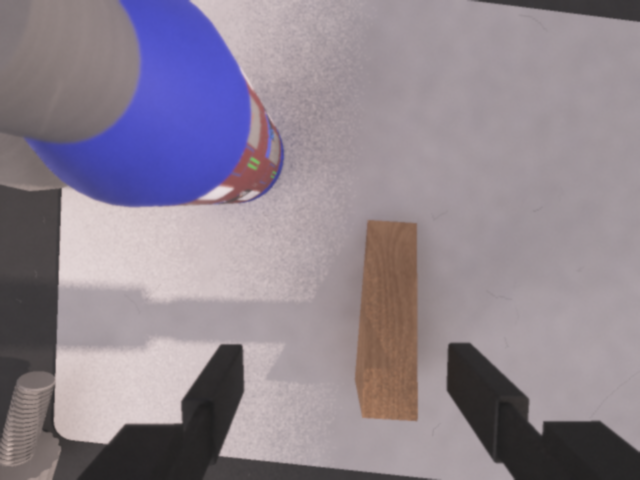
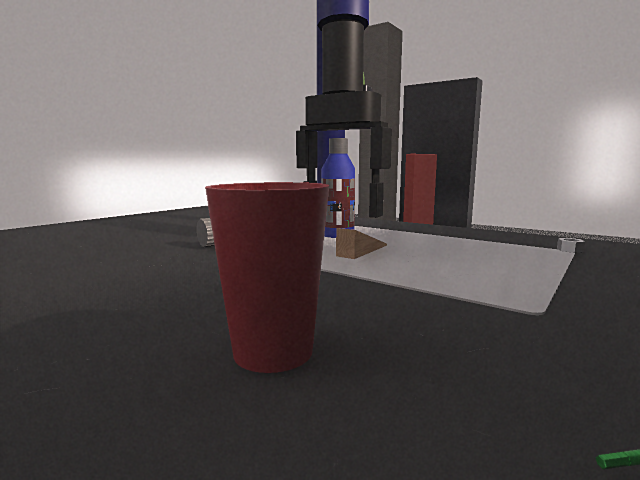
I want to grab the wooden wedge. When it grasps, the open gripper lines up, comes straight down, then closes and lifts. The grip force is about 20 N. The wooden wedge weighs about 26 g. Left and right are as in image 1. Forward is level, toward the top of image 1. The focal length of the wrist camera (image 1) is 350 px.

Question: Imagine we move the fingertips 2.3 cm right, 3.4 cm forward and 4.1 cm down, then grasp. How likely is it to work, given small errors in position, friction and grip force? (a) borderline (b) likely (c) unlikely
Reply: b

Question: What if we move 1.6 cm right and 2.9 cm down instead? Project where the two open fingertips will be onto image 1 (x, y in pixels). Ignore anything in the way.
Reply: [289, 340] and [458, 339]

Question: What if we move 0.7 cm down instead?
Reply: [247, 360] and [440, 359]

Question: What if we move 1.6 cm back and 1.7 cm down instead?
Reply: [252, 382] and [431, 381]

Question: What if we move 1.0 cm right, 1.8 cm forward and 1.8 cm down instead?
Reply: [274, 312] and [456, 310]
